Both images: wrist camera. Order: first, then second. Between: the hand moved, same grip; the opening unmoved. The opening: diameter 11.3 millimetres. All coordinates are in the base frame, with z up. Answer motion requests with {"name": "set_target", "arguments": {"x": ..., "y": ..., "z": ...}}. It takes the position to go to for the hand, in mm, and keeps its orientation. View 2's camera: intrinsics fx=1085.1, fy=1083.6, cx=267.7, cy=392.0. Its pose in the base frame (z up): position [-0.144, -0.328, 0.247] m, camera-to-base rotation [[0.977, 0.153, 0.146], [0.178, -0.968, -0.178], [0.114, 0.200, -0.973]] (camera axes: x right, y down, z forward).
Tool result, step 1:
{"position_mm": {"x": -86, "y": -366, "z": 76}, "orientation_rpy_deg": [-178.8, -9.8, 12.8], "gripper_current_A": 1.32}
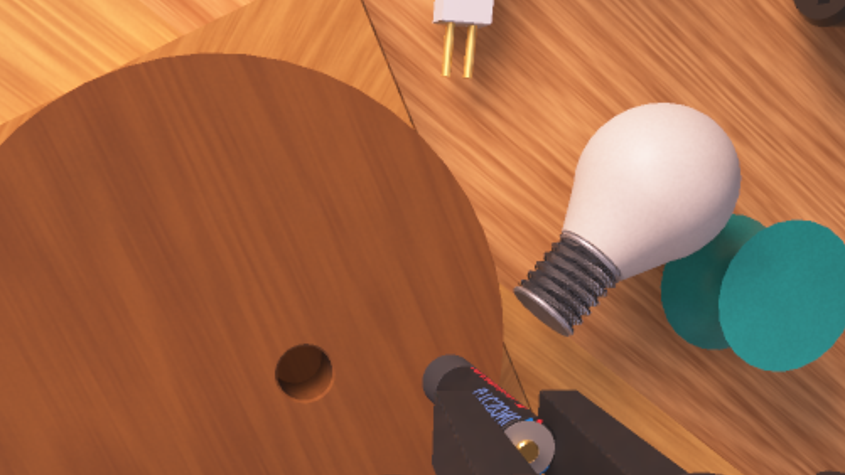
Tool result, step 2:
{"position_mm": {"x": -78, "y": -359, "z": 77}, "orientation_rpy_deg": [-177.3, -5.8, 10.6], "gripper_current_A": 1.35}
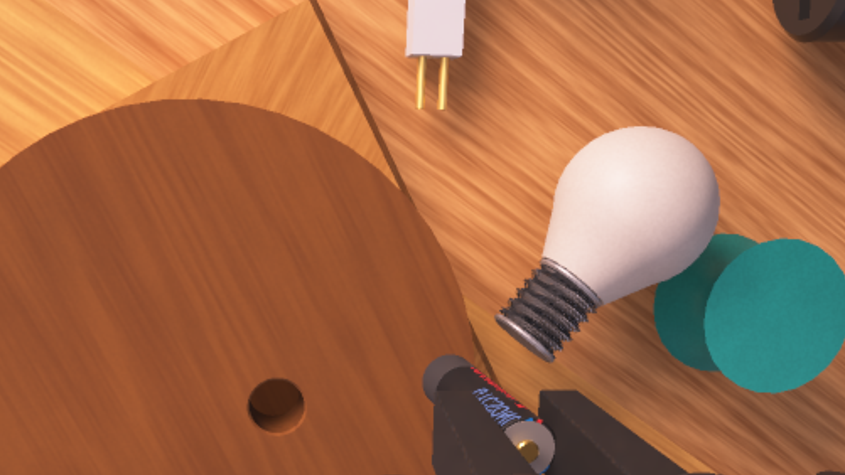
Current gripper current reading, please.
1.35 A
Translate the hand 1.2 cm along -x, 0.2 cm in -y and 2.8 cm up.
{"name": "set_target", "arguments": {"x": -90, "y": -361, "z": 105}}
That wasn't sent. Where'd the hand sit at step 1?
{"x": -86, "y": -366, "z": 76}
